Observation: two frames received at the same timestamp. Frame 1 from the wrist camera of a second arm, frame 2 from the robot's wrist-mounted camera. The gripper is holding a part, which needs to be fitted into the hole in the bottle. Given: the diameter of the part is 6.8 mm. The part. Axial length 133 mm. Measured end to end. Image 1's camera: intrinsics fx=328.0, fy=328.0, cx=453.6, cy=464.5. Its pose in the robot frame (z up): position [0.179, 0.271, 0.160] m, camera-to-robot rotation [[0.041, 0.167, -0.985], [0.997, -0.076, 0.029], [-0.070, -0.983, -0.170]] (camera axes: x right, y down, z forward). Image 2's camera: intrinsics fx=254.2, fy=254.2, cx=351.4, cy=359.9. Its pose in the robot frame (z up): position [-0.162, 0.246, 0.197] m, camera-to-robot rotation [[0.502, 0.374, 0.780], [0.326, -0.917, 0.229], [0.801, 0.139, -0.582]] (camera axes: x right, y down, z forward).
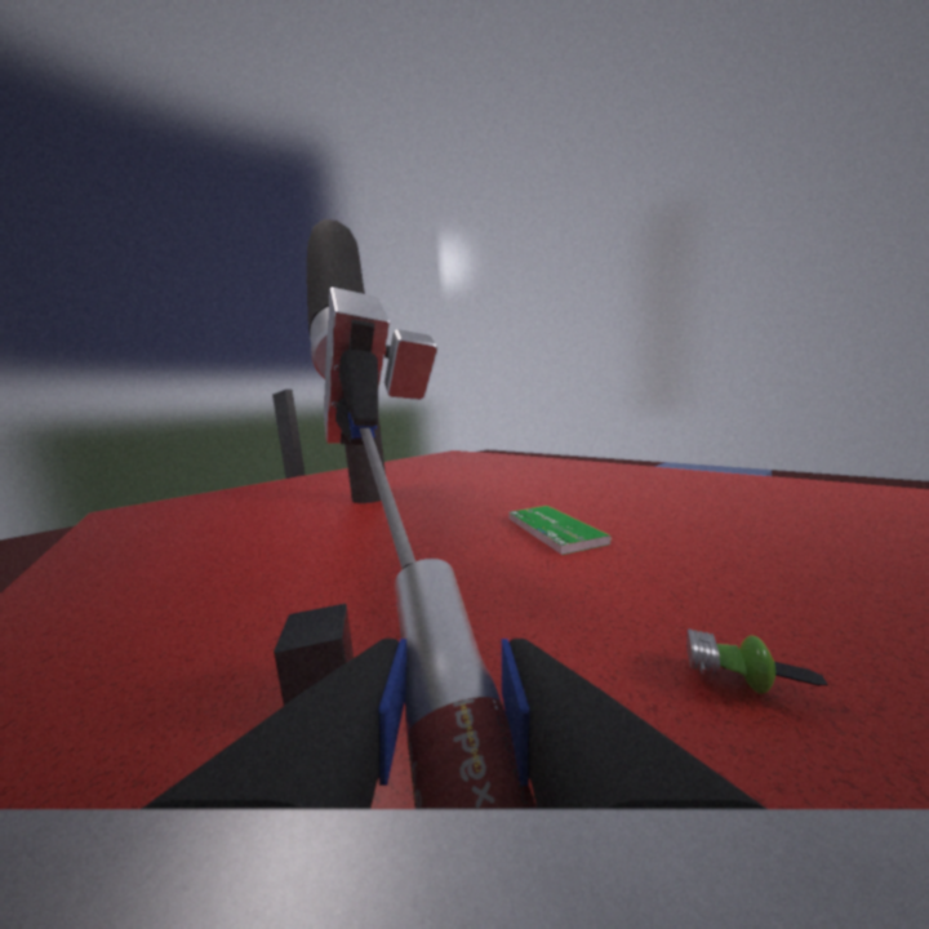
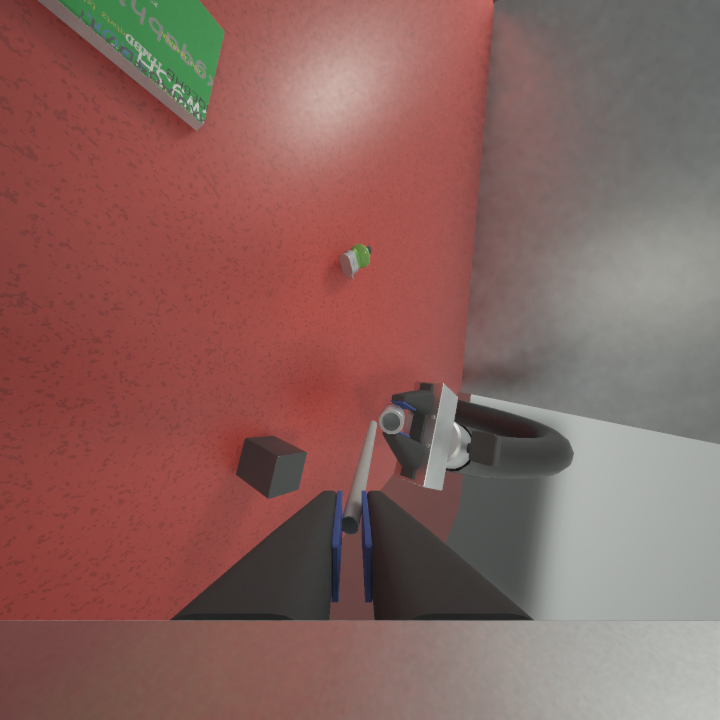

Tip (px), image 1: (409, 567)
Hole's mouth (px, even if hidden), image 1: (424, 579)
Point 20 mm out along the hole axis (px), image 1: (416, 541)
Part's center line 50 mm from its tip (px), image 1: (386, 496)
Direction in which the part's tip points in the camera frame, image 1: [0.36, 0.57, -0.74]
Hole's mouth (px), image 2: (391, 421)
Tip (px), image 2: (373, 424)
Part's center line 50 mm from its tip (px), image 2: (368, 444)
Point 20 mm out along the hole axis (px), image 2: (390, 424)
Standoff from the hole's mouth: 18.7 mm
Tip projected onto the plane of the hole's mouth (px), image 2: (375, 421)
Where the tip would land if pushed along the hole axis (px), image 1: (416, 604)
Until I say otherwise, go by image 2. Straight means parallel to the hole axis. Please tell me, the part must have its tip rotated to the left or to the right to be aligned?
To the right.
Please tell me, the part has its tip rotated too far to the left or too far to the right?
Too far to the left.
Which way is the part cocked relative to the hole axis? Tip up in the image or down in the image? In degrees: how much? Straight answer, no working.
Up, 7.4°
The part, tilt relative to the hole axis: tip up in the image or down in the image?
Up
